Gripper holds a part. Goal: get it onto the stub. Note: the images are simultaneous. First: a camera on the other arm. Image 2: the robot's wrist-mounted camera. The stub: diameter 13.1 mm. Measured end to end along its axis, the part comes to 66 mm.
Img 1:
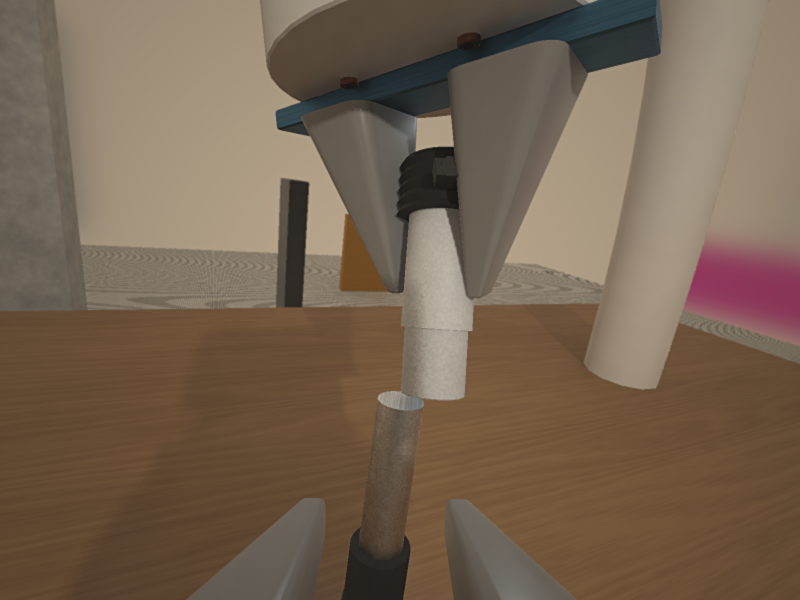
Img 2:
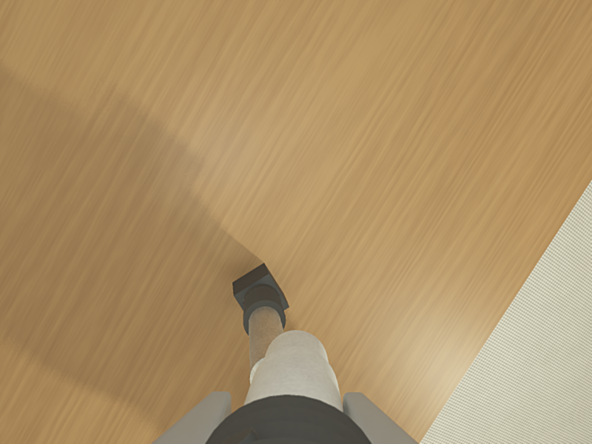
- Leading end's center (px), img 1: (432, 394)
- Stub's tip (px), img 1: (400, 400)
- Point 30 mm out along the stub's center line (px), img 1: (415, 294)
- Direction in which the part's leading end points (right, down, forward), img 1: [-0.07, 1.00, -0.05]
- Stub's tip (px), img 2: (272, 377)
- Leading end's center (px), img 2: (296, 361)
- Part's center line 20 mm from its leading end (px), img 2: (294, 393)
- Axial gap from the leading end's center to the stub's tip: 3 mm
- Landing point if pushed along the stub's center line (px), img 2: (295, 357)
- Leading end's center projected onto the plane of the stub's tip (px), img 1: (431, 402)

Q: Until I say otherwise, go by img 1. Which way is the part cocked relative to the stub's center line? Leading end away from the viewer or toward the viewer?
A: Toward

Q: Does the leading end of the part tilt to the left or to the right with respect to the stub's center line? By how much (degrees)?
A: 5 deg right

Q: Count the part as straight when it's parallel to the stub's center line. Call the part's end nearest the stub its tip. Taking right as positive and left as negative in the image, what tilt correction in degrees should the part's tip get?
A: -5°

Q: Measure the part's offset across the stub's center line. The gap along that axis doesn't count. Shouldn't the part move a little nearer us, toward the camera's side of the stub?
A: Yes

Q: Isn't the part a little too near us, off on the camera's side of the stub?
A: No

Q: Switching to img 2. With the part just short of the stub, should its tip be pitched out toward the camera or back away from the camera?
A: Out toward the camera

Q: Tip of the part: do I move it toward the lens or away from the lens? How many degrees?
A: Toward the lens, 9°
